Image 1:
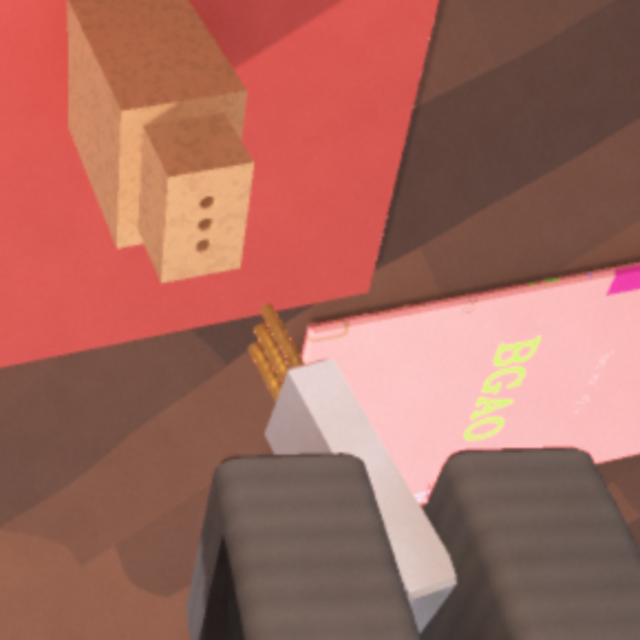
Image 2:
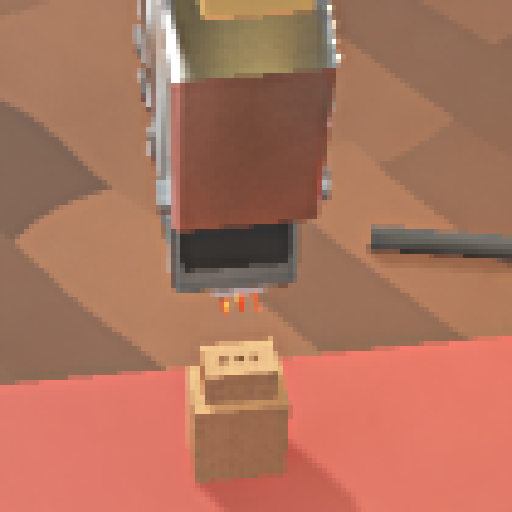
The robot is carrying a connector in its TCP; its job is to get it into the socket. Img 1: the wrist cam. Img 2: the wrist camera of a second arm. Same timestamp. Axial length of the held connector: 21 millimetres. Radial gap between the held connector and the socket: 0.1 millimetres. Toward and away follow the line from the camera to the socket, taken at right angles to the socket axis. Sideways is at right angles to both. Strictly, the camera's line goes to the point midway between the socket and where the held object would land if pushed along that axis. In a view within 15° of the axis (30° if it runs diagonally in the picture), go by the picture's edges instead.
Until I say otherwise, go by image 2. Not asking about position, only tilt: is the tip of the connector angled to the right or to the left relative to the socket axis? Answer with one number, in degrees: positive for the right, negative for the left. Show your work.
Tip at (241, 310)
10 mm back along its center line: (236, 270)
If it were straight, that would be at (243, 265)
The difference has a component of 6.4 px to the left
At about 6.22 px/mm, that's 6.4 / 6.22 = 1.0 mm
Its tail end leans asin(1.0 / 10) = 6° that way, so its tip points to the right
So: 6
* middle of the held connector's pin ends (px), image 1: (259, 327)
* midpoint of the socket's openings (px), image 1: (206, 224)
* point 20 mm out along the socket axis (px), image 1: (307, 424)
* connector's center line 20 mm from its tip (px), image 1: (404, 593)
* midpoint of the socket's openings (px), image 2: (239, 358)
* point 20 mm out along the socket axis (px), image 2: (242, 272)
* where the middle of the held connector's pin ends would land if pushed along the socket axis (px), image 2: (239, 358)
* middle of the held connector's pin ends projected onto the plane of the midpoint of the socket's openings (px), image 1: (206, 223)

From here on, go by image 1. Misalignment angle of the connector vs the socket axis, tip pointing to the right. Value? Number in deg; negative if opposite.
-1

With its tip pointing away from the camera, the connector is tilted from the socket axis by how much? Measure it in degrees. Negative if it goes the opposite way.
-8

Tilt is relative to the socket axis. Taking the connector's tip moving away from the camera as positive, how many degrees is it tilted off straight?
-8°

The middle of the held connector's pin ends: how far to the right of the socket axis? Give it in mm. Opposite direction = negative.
0.1
